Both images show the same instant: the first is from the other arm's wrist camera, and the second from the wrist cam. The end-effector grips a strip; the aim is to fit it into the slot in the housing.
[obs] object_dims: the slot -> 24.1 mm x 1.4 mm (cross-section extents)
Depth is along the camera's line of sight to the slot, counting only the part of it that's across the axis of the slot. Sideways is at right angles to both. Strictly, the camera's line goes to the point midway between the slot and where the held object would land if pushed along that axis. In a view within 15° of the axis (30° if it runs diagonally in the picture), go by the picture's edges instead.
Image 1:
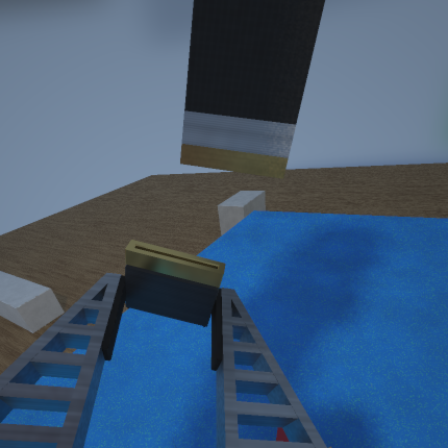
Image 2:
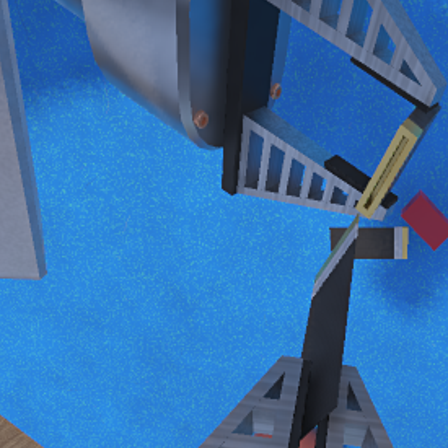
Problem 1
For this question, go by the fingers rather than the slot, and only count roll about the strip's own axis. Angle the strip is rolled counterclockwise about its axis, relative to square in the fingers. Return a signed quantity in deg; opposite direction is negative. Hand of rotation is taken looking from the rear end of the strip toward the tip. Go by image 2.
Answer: -22

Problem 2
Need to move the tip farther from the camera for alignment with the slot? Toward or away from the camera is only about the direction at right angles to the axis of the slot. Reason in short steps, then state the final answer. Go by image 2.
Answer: Image 2: tip at [336, 247], slot at [383, 176]
Image 1: tip at [230, 171], slot at [176, 256]
Let g be the gap along the axis, d the offset away from image 2's camera, and s the offset to the right in image 2
s ≈ 1.6 mm
In image 2 it looks 20.7 mm out along the axis: 0.52 g + 0.86 d - 0.01 s = 20.7
In image 1 it looks 20.4 mm out along the axis: 0.82 g - 0.15 d + 0.56 s = 20.4
Solving: g = 25.4 mm, d = 8.7 mm
=> No

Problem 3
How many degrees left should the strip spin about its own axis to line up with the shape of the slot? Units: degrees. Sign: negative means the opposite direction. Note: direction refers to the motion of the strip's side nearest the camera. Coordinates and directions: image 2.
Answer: 5

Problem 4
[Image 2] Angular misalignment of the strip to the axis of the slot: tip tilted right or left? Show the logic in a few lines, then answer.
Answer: Tip at [336, 247]
50 mm back along its center line: [312, 399]
If it were straight, that would be at [235, 378]
The difference has a component of 72.1 px right
At about 4.99 px/mm, that's 72.1 / 4.99 = 14.4 mm
Its rear end leans asin(14.4 / 50) = 17° that way, so its tip points left
=> Left
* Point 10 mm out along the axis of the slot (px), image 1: [181, 224]
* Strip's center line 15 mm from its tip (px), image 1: [243, 87]
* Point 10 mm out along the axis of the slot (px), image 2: [370, 192]
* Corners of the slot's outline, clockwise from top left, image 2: [403, 136], [407, 140], [366, 210], [363, 207]
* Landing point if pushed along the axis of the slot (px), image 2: [370, 201]
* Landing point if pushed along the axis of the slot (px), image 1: [207, 263]
